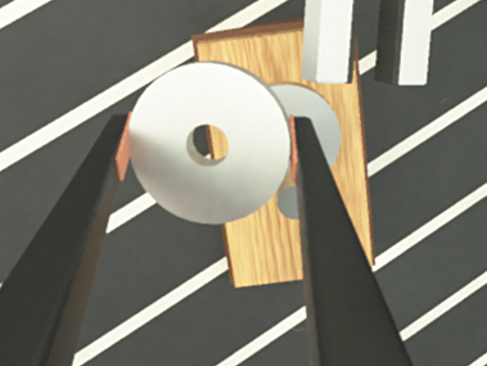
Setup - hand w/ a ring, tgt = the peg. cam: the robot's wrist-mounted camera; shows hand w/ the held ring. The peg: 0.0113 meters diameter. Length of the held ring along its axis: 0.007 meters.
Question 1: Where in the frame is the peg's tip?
(295, 202)
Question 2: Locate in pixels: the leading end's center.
(212, 138)
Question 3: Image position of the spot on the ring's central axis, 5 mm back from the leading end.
(208, 143)
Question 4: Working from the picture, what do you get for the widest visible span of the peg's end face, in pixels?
37 px
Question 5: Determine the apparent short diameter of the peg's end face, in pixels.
34 px
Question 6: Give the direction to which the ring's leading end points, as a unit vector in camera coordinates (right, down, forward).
[0.13, -0.15, 0.98]
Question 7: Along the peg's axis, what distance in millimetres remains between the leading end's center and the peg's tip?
4 mm
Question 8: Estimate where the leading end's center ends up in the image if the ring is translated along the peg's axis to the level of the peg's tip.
(213, 134)
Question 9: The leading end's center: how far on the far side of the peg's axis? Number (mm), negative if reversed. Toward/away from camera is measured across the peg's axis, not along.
-23
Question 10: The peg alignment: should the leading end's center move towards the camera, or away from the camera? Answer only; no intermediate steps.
away
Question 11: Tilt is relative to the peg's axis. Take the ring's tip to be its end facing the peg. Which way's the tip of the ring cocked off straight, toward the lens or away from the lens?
Away
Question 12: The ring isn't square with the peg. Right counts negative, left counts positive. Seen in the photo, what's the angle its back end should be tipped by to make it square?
-8.7°
